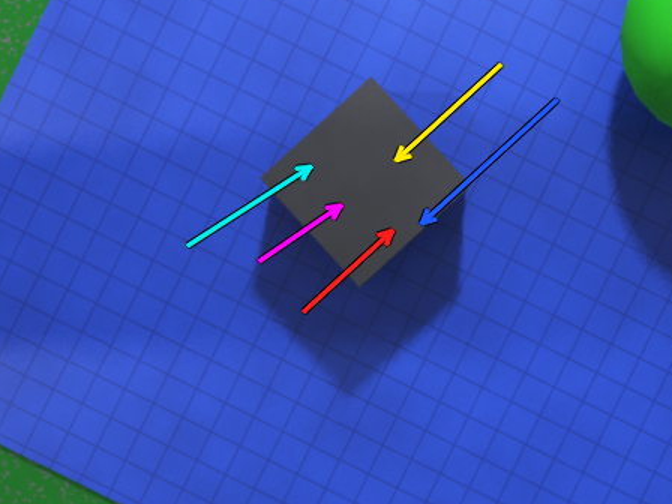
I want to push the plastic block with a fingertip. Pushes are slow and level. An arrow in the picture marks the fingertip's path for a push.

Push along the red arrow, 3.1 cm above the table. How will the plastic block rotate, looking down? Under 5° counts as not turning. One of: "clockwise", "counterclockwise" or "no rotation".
counterclockwise
